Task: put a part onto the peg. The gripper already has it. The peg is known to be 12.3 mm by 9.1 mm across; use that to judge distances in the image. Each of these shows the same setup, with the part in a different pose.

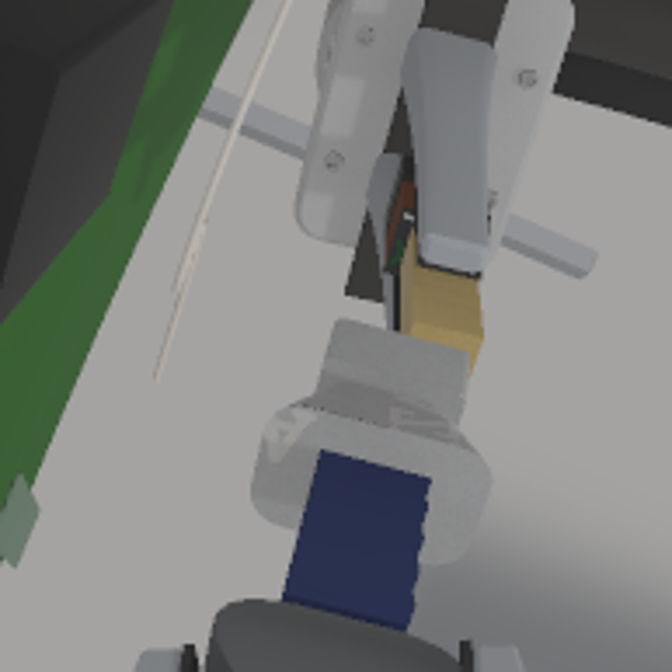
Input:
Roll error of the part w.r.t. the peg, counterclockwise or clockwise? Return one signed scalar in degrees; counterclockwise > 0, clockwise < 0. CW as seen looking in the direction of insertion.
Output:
0

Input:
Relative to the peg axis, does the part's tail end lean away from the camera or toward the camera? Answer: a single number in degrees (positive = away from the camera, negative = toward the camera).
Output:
-1

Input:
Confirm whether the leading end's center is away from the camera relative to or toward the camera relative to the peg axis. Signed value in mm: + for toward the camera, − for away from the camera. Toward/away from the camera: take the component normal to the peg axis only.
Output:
+3.9

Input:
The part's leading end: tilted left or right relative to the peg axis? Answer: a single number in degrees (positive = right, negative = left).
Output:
+5
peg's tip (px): [441, 351]

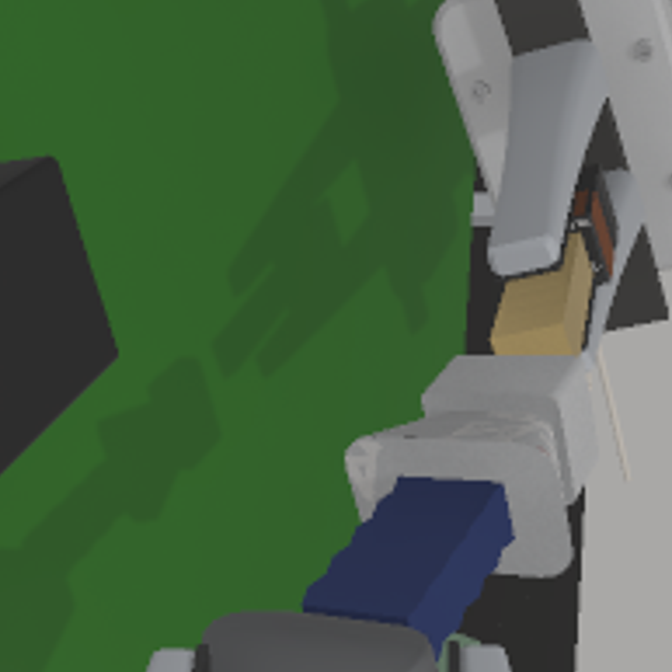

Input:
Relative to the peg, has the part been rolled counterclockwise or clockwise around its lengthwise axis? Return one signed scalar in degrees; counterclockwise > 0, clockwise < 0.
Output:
-6

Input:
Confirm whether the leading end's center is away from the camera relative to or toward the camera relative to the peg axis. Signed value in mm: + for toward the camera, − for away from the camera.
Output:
-1.5

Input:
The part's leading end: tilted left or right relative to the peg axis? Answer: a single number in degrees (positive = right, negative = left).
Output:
+13
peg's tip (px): [533, 355]

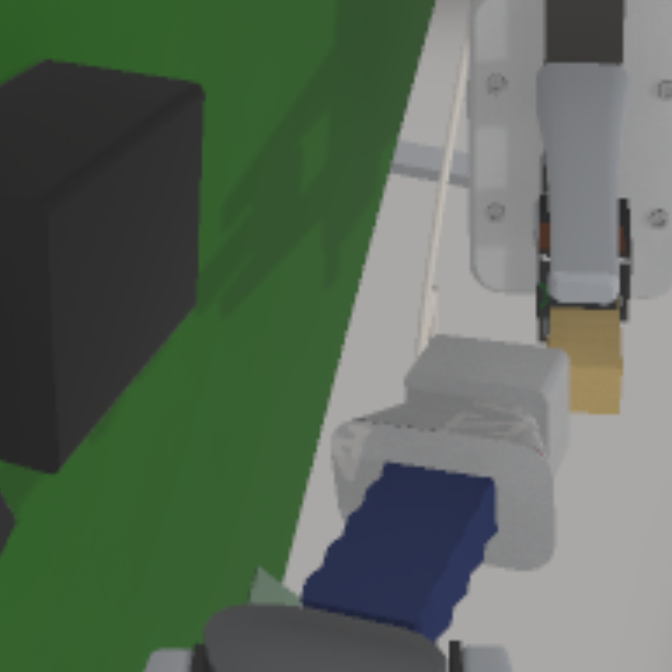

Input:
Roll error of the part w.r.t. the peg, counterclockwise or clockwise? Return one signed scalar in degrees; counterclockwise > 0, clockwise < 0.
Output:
+3

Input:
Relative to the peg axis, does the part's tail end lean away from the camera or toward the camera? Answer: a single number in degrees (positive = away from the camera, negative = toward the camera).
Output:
0

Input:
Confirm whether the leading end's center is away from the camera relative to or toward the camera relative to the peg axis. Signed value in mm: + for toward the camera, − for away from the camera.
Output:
+6.4

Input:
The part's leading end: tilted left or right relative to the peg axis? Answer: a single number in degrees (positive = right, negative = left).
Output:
+14
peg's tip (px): [584, 390]
